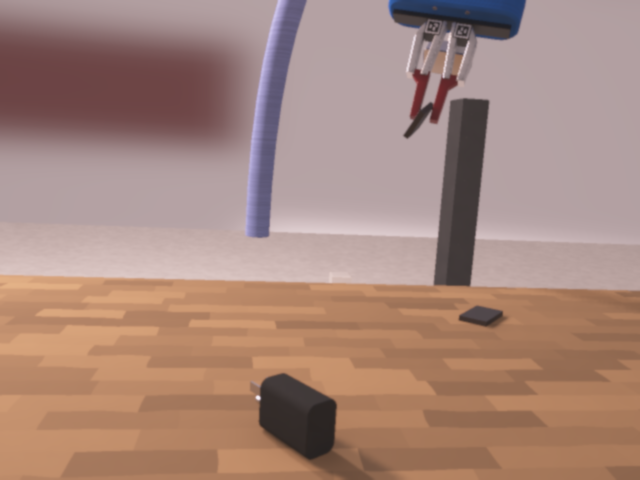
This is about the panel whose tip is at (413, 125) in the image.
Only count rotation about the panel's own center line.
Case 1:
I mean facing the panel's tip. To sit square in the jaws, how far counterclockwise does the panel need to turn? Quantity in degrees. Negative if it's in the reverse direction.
24
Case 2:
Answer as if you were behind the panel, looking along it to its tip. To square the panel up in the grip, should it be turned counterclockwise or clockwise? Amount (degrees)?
clockwise, 24°
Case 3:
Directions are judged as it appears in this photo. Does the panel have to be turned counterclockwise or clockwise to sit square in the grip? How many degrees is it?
counterclockwise, 24°
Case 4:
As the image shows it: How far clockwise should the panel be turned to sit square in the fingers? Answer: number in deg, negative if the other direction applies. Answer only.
-24
